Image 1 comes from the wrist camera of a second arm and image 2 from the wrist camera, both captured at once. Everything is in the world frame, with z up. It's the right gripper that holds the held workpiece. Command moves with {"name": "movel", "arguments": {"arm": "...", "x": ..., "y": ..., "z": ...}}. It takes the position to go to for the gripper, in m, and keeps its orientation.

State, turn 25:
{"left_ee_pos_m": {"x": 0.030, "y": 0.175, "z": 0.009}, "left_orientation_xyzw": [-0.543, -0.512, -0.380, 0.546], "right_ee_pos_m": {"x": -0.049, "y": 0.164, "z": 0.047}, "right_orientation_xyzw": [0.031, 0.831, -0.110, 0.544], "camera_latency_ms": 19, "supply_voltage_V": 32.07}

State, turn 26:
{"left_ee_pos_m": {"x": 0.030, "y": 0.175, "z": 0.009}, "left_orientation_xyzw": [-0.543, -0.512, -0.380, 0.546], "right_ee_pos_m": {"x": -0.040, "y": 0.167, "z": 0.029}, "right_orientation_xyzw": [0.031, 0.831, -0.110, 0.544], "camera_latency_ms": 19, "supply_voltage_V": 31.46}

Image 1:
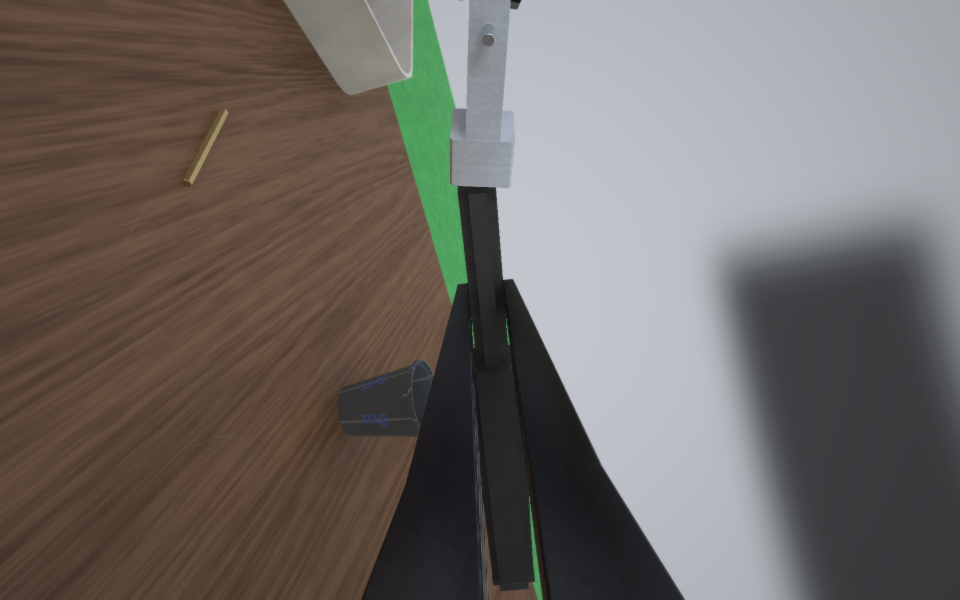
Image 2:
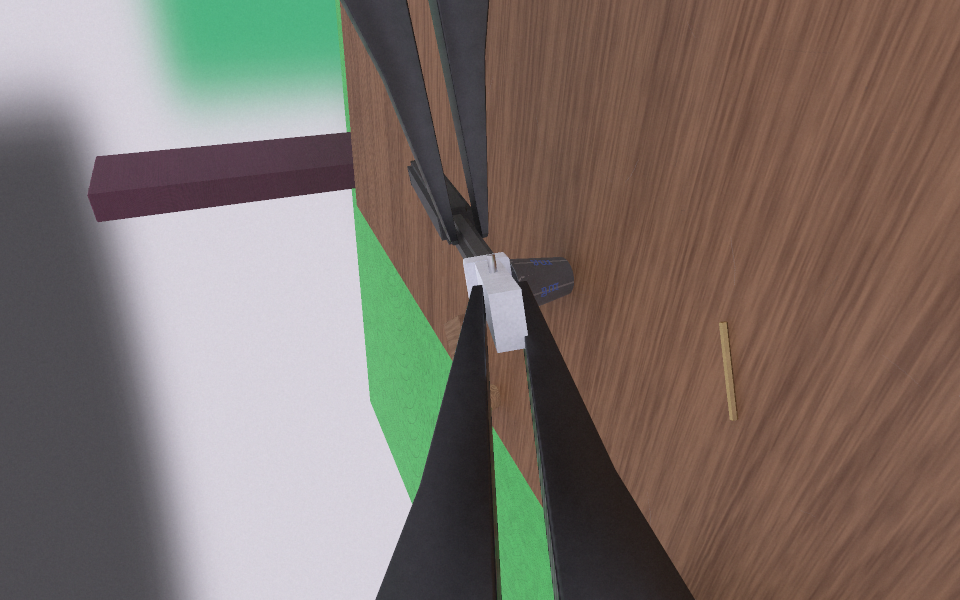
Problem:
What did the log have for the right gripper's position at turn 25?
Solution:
{"x": -0.049, "y": 0.164, "z": 0.047}
